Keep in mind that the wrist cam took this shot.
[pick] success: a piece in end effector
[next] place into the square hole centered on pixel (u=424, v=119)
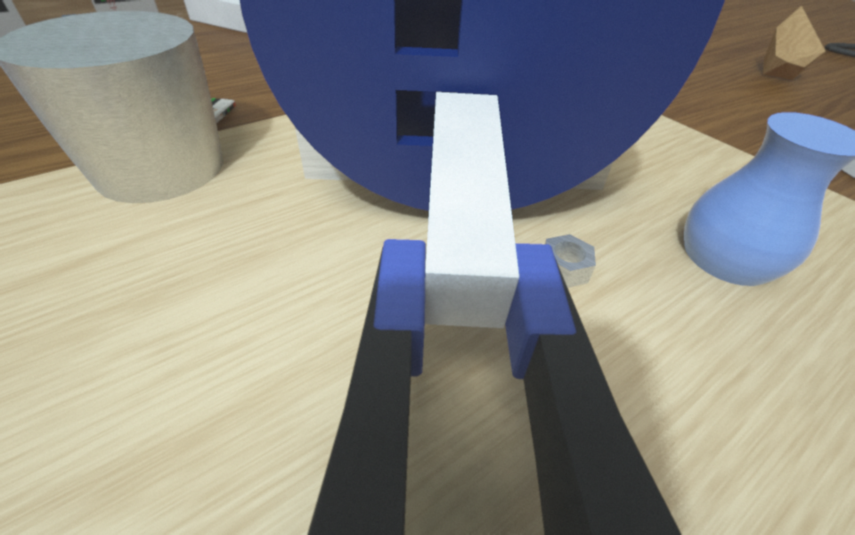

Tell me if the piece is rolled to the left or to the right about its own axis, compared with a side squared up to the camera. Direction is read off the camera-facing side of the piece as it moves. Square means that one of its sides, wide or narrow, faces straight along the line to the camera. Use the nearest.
Right

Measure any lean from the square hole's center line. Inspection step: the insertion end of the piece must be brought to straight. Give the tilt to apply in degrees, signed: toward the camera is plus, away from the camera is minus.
-5°

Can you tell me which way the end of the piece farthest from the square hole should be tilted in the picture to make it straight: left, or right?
Right

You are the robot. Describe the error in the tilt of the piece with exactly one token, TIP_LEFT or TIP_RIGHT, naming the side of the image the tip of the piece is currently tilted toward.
TIP_RIGHT

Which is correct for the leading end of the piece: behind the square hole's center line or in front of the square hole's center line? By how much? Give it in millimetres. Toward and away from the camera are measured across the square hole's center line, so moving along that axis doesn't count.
0.2 mm in front

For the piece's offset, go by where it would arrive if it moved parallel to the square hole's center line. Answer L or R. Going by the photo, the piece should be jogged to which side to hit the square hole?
L
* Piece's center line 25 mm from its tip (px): [464, 173]
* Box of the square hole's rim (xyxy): [395, 89, 455, 146]
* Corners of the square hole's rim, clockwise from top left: [395, 89], [455, 92], [451, 146], [396, 144]
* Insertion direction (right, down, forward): [0.00, -0.71, 0.71]
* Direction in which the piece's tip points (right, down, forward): [0.04, -0.76, 0.64]
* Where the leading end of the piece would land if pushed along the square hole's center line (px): [463, 117]
